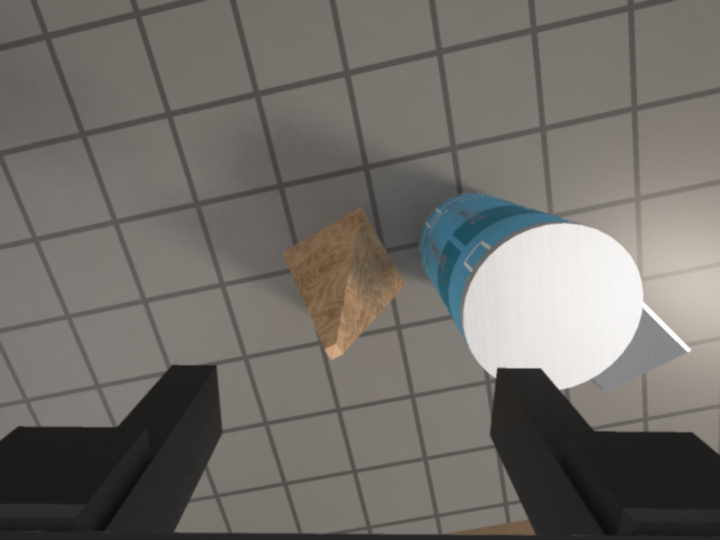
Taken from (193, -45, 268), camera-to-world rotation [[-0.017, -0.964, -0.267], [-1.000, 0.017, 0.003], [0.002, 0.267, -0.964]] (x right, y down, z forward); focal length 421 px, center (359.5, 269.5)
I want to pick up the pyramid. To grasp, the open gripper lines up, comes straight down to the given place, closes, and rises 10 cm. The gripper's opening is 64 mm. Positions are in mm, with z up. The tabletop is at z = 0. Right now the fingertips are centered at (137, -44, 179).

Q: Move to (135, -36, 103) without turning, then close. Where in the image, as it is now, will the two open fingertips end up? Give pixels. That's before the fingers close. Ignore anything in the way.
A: (262, 297) and (417, 299)

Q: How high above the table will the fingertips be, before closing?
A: 103 mm

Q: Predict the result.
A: It slips out as the fingers close.
